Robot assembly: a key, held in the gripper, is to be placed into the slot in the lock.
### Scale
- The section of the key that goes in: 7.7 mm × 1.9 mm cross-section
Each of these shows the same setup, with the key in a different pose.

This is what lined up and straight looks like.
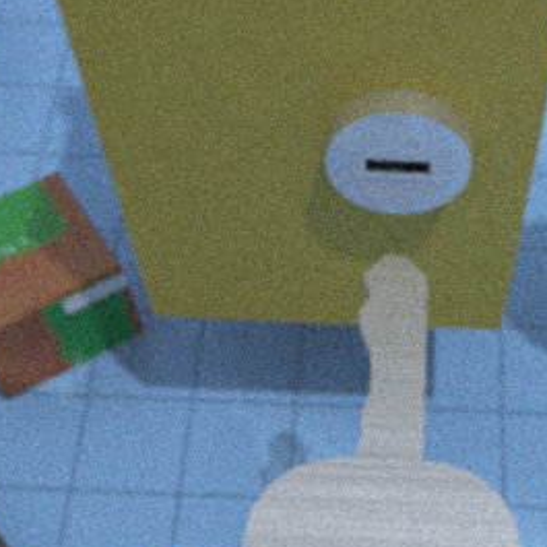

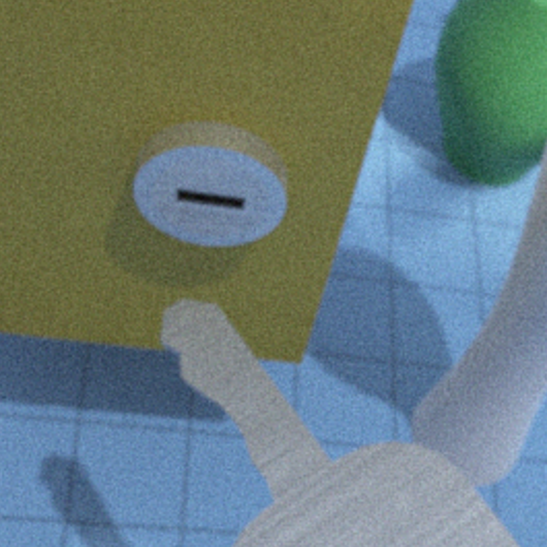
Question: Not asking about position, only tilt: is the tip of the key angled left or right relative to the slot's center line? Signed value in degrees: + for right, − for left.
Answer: -33

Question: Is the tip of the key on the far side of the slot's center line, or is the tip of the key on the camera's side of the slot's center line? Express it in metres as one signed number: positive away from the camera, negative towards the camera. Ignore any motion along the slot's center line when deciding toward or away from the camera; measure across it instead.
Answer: +0.0008

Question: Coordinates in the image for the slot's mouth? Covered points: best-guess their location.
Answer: (210, 199)

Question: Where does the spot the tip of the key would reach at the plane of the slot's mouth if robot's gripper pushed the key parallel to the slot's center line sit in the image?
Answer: (185, 200)

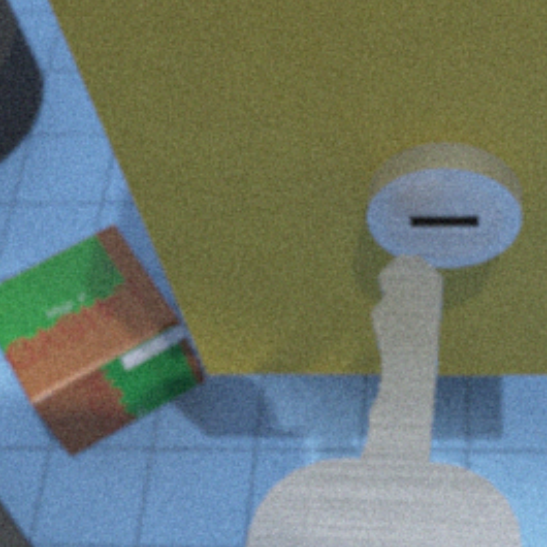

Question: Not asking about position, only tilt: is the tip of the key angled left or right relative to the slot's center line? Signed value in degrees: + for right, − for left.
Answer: +2

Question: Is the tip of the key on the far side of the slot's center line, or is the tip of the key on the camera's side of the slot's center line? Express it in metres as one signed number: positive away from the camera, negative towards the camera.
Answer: +0.0020

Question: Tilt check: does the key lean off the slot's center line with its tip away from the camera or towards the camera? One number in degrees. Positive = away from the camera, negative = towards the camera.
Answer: 0

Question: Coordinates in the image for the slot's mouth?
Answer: (444, 221)

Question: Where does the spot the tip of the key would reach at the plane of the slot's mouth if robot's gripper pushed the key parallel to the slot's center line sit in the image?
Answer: (412, 231)

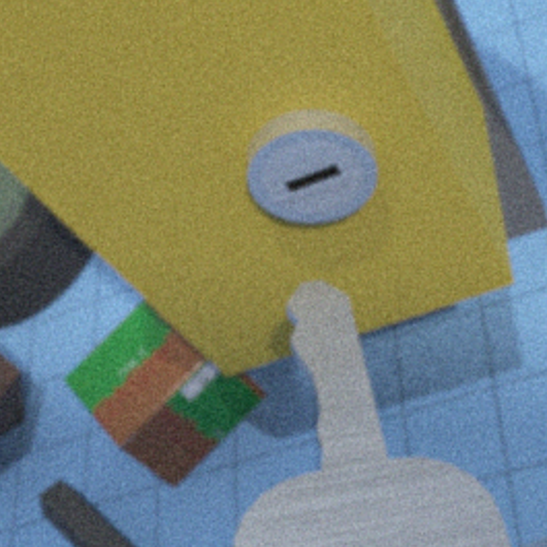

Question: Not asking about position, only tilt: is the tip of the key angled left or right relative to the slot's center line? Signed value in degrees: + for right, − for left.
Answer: -7

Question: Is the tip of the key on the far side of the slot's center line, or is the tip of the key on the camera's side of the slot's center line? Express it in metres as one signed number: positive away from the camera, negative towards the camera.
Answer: -0.0078

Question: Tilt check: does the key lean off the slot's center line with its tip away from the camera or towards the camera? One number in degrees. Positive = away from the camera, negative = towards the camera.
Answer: +3

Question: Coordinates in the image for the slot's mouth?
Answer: (312, 178)

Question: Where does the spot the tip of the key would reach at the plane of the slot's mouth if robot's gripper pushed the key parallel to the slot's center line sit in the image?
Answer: (302, 135)

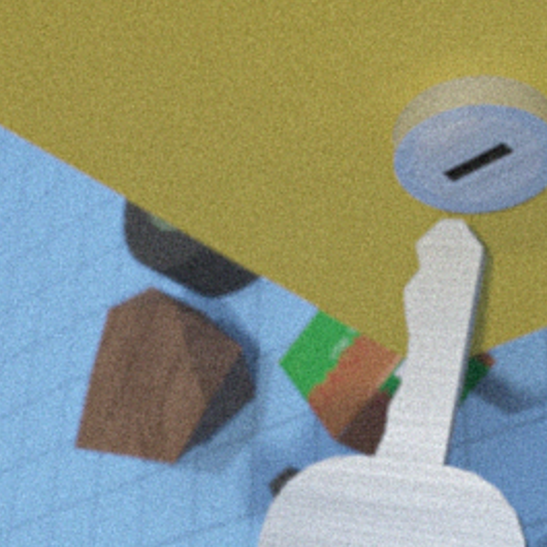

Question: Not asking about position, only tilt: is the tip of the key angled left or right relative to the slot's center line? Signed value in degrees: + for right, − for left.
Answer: +13

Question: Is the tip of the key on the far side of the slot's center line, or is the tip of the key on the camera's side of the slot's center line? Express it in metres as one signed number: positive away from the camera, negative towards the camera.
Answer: +0.0026

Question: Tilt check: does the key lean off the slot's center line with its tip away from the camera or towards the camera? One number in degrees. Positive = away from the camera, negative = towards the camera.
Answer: -10

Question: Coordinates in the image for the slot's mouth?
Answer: (477, 162)

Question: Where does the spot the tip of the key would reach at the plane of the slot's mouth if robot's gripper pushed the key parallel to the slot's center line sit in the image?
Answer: (451, 179)
